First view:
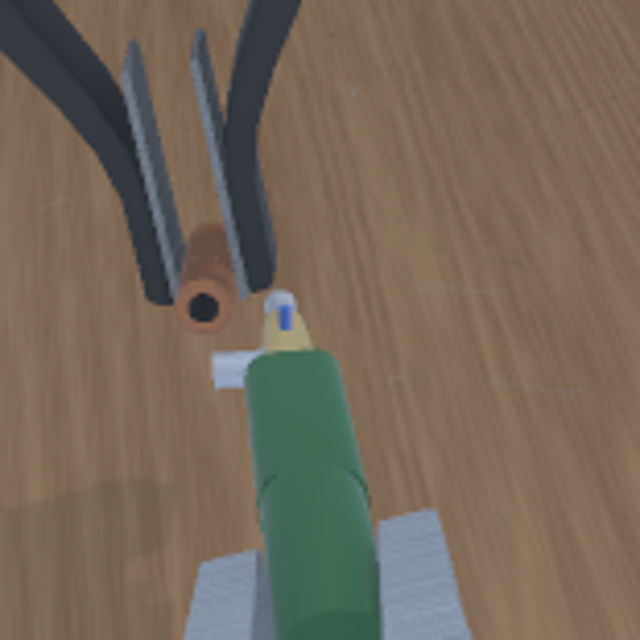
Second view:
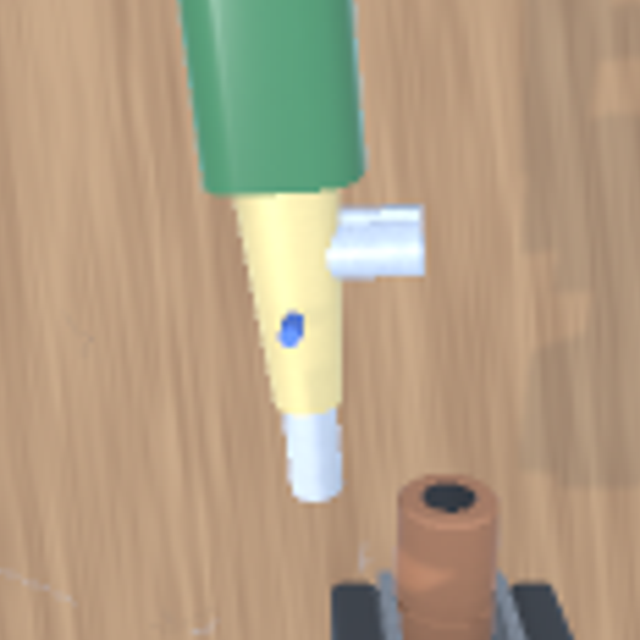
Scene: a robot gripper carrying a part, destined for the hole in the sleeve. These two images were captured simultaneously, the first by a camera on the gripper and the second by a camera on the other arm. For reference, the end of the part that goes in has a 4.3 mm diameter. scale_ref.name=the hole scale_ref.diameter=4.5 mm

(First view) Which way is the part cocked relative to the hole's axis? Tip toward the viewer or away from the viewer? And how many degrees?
Away, 2°
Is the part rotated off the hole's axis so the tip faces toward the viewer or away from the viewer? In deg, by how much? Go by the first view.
Away, 2°
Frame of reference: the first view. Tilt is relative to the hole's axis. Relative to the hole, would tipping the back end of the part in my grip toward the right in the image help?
No
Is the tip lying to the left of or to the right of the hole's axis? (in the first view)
Right
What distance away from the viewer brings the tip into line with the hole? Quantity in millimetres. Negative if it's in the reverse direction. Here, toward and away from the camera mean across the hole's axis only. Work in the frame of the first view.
2.1
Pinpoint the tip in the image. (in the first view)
[279, 304]
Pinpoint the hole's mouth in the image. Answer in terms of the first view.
[203, 308]
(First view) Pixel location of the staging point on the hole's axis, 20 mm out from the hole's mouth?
[193, 369]
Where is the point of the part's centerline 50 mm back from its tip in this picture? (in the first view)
[307, 470]
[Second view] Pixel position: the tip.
[317, 487]
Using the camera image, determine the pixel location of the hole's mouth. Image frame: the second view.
[448, 497]
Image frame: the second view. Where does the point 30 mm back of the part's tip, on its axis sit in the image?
[280, 133]
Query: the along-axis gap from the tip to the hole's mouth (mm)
0.3 mm
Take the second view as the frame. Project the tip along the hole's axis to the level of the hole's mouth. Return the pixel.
[317, 491]
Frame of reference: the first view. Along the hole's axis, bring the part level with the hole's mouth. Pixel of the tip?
[279, 303]
